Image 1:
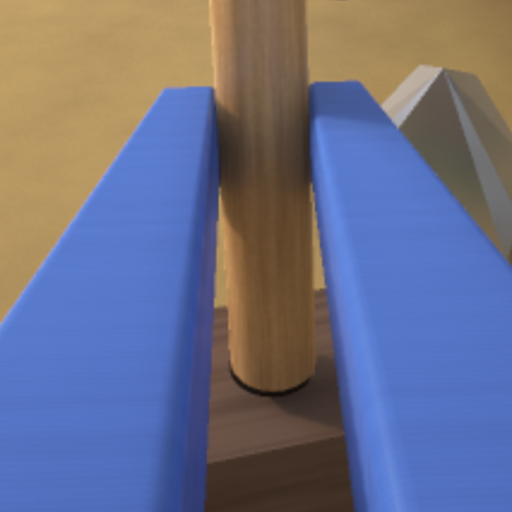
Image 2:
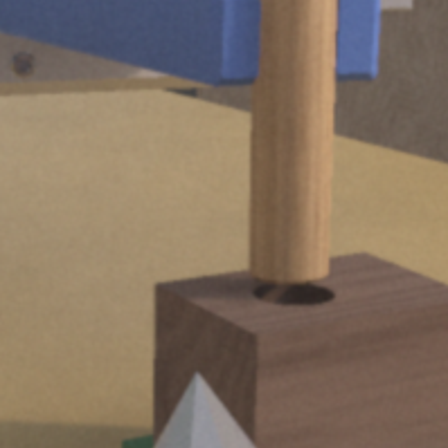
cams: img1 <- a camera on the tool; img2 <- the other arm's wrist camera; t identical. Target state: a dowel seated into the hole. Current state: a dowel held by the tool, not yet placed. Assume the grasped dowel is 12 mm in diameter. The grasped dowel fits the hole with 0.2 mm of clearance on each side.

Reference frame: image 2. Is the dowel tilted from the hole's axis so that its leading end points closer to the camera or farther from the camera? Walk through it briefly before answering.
Leading end at (288, 276)
30 mm back along its center line: (292, 74)
If it were straight, that would be at (295, 75)
The difference has a component of 1.2 px farther from the camera
At about 1.15 px/mm, that's 1.2 / 1.15 = 1.0 mm
Its top leans asin(1.0 / 30) = 2° that way, so its leading end points closer to the camera
Final answer: Closer
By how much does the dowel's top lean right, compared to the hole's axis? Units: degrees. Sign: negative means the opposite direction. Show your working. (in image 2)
Leading end at (288, 276)
30 mm back along its center line: (292, 74)
If it were straight, that would be at (295, 75)
The difference has a component of 2.5 px left
At about 6.98 px/mm, that's 2.5 / 6.98 = 0.4 mm
Its top leans asin(0.4 / 30) = 1° that way, so its leading end points right
Final answer: -1
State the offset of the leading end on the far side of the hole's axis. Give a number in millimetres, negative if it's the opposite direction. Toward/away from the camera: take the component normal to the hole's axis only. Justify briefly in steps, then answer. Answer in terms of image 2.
Image 2: leading end at (288, 276), hole at (294, 294)
Image 1: leading end at (273, 362), hole at (272, 364)
Let g be the gap along the axis, d the offset away from image 2's camera, and s the offset to the right in image 2
s ≈ -1.0 mm
In image 2 it looks 2.6 mm out along the axis: 0.96 g + 0.28 d = 2.6
In image 1 it looks 0.3 mm out along the axis: 0.76 g - 0.6 d + 0.25 s = 0.3
Solving: g = 2.2 mm, d = 1.8 mm
Final answer: 1.8
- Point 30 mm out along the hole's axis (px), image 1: (264, 176)
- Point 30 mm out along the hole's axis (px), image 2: (301, 93)
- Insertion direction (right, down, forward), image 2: [-0.01, 0.94, 0.34]
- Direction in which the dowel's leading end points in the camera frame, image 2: [0.00, 0.95, 0.30]
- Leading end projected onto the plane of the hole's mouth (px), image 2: (287, 290)
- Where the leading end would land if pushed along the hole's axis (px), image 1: (274, 375)
